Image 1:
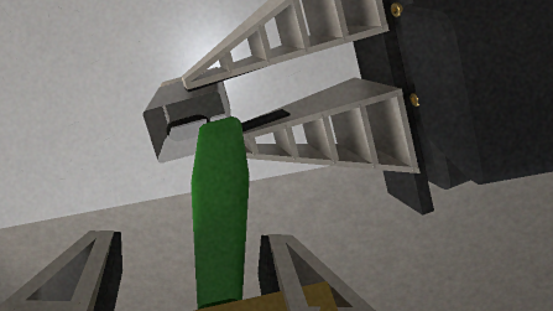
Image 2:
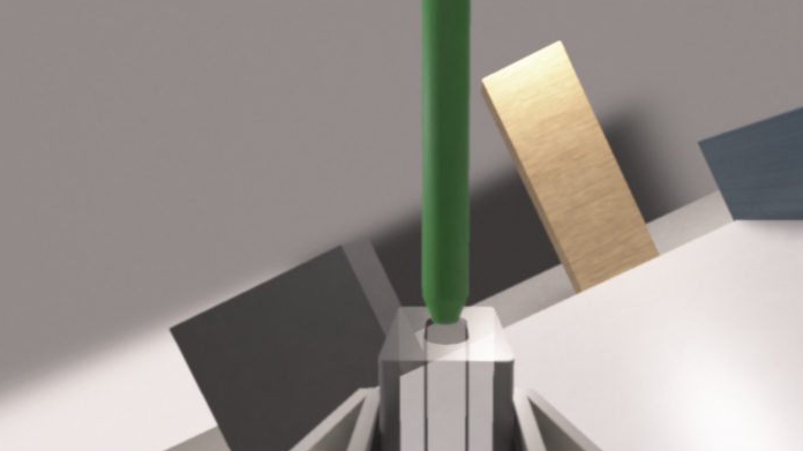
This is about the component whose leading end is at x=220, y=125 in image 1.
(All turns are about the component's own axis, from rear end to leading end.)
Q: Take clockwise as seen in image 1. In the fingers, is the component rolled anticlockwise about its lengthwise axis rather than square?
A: Yes
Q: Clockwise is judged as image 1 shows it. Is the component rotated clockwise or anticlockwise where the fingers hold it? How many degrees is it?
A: Anticlockwise, 17.8°
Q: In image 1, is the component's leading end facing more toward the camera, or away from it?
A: Away
